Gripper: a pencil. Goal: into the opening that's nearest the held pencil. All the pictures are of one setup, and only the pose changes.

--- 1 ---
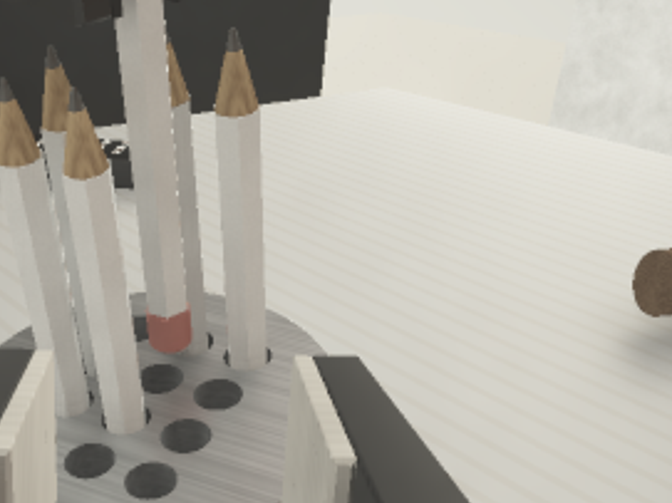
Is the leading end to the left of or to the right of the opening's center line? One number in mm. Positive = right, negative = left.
3.9
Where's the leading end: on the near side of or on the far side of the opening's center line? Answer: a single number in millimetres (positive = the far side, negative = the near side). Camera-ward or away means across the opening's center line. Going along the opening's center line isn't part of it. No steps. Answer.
2.5
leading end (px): (170, 342)
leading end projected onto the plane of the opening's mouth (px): (174, 370)

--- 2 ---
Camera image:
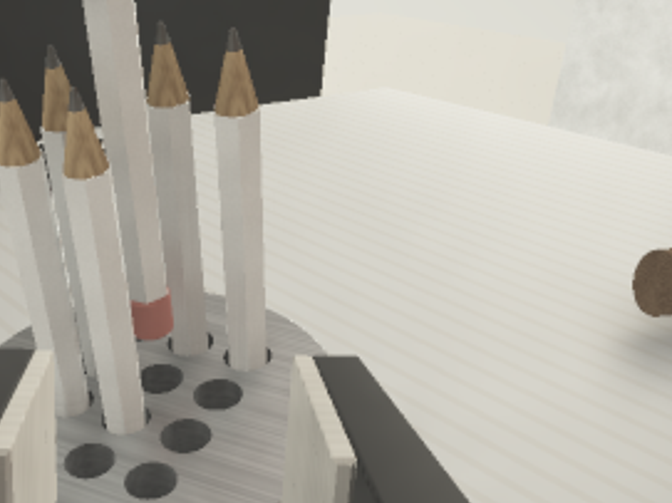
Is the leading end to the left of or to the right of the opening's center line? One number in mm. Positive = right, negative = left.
-0.3
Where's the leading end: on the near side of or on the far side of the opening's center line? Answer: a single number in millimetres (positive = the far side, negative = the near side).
-0.1
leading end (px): (152, 329)
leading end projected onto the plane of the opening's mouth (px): (158, 378)

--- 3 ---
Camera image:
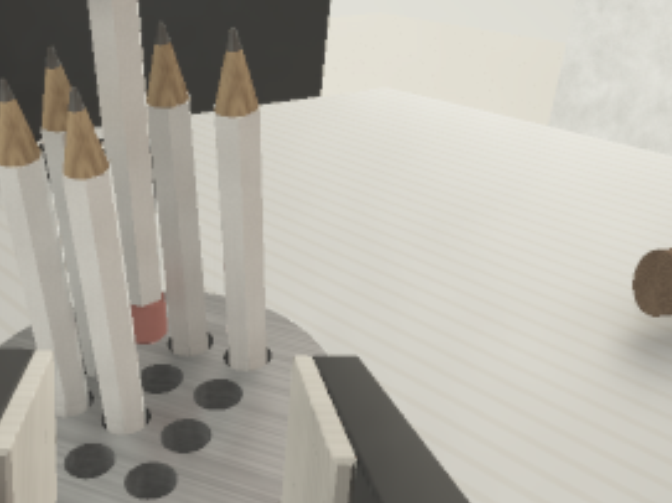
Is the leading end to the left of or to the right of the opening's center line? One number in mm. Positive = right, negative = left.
-1.9
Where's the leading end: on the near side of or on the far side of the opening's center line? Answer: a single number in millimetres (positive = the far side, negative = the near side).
0.1
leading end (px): (145, 334)
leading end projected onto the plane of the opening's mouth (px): (151, 379)

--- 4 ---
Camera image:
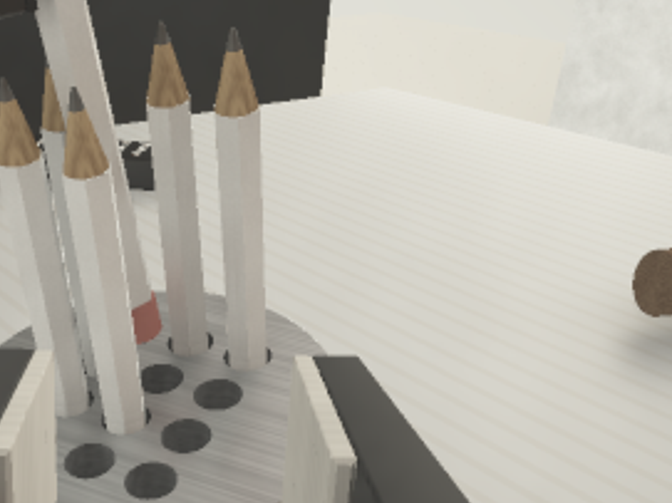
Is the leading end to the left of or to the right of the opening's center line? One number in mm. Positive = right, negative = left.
-3.0
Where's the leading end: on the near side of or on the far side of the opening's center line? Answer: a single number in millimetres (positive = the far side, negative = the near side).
3.2
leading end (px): (141, 332)
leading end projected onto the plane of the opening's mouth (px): (146, 372)

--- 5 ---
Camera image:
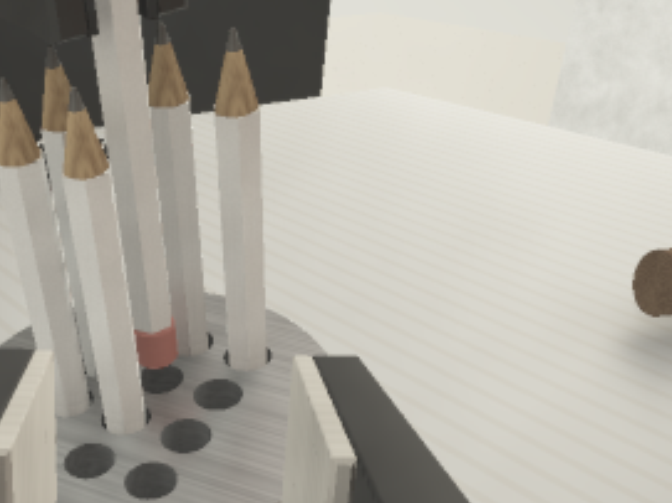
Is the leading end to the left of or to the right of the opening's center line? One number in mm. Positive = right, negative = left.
0.0
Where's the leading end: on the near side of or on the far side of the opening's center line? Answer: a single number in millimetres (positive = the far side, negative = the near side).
0.0
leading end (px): (156, 358)
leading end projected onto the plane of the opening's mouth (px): (159, 378)

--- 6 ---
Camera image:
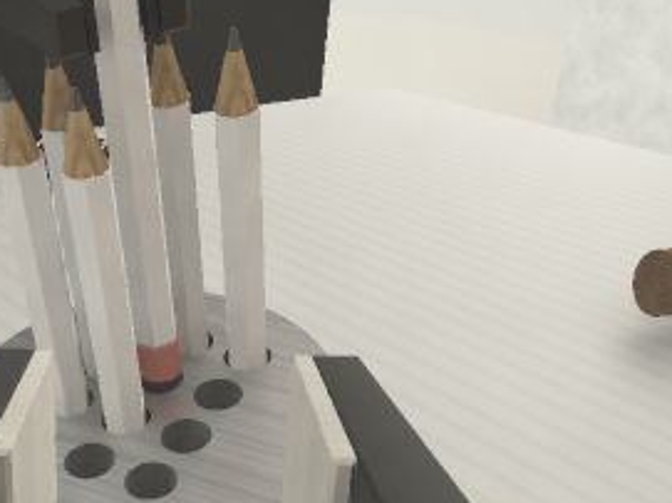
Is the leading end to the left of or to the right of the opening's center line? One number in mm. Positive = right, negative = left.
0.5
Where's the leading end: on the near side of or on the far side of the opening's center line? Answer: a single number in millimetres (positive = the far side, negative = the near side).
-1.4
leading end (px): (160, 372)
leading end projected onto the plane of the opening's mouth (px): (161, 381)

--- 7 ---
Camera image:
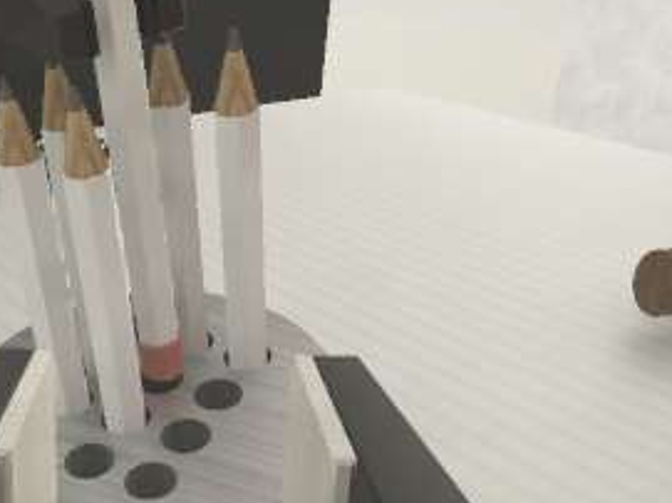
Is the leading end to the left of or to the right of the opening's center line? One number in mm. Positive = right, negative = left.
1.4
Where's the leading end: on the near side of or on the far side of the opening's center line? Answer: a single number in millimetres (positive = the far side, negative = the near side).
0.5
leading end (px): (164, 370)
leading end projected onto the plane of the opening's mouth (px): (164, 376)

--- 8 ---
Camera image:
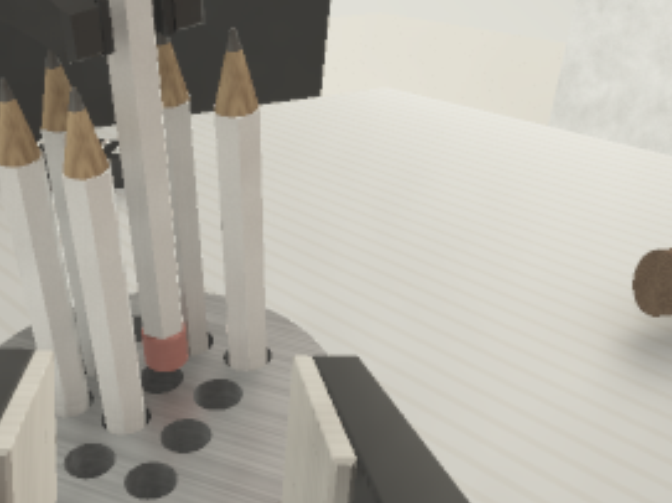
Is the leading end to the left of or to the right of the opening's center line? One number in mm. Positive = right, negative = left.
2.4
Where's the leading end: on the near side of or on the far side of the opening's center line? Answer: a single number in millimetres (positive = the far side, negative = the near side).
0.5
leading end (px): (166, 360)
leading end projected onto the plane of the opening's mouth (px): (168, 376)
